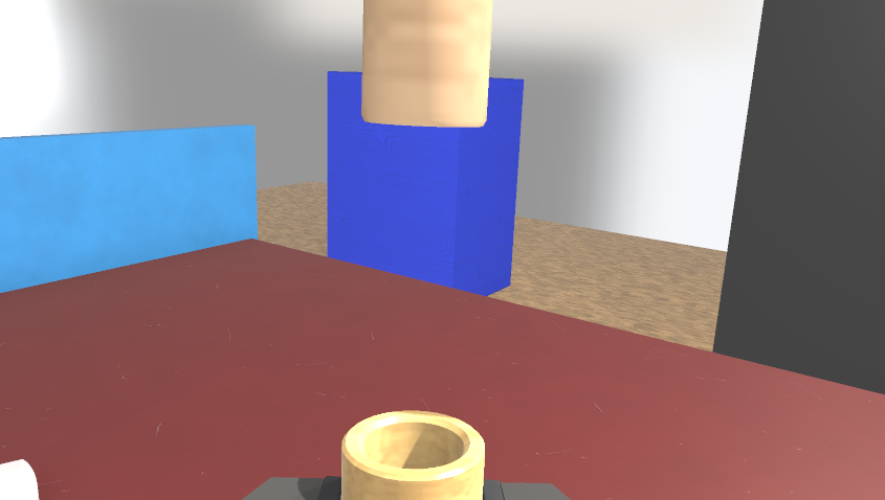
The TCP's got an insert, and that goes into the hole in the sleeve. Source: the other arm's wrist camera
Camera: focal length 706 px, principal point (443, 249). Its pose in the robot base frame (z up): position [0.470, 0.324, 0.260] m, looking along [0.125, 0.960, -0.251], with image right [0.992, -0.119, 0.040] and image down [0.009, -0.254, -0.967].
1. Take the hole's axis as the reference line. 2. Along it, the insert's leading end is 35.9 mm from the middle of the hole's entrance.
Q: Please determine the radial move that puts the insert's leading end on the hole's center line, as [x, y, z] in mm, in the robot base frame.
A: [1.1, 10.6, -0.4]

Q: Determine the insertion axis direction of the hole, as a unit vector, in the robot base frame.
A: [0.00, -0.04, -1.00]

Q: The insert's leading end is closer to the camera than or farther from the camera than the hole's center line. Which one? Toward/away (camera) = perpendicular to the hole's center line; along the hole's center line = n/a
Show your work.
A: Tip at (423, 123), hole at (413, 440)
Gap along the axis ≈ 35.9 mm
Pushed straight in, it lands at (411, 491)
Its miss has a component of 50.9 px closer to the camera
Scale that way ≈ 4.78 px/mm
Offset = 50.9 / 4.78 = 10.6 mm
Answer: Closer

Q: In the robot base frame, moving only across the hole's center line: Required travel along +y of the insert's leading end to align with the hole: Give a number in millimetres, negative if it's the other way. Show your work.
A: Move right ≈ 0.1 mm, along [1.00, -0.10, 0.00]
Move farther from the camera ≈ 10.7 mm, along [0.10, 0.99, -0.04]
y: 0.1 × -0.1 + 10.7 × 0.99 = 10.6 mm
Answer: 10.6

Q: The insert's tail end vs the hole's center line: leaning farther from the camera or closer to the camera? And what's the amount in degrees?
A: 0°

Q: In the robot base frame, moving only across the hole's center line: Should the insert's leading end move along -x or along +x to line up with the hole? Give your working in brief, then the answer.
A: Move right ≈ 0.1 mm, along [1.00, -0.10, 0.00]
Move farther from the camera ≈ 10.7 mm, along [0.10, 0.99, -0.04]
x: 0.1 × 1.0 + 10.7 × 0.1 = 1.2 mm
Answer: +x
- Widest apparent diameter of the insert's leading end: 119 px
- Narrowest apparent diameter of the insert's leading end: 6 px
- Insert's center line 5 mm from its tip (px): (426, 65)
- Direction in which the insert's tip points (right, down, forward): [-0.04, 0.97, 0.22]
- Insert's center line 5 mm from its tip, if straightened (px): (425, 65)
